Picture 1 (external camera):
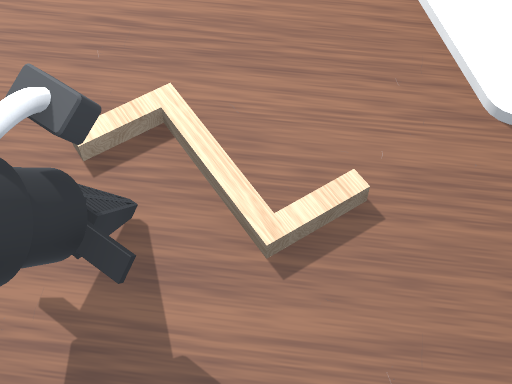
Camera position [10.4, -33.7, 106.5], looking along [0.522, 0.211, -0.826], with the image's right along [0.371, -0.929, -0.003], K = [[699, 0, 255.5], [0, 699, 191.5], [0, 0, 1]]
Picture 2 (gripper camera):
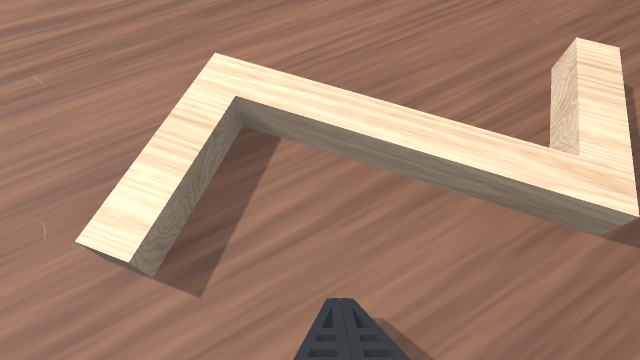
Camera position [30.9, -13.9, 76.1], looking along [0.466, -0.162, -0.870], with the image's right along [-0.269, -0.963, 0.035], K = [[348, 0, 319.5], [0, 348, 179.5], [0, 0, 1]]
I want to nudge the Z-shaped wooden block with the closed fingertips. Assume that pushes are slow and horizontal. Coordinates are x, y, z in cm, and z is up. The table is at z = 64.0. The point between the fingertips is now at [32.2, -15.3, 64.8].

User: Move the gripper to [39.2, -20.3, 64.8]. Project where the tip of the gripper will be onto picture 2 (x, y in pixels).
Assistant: [403, 112]

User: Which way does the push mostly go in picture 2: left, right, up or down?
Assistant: up

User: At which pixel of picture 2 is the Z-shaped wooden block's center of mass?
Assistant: [396, 139]

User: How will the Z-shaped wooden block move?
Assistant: It slides along with almost no turn.
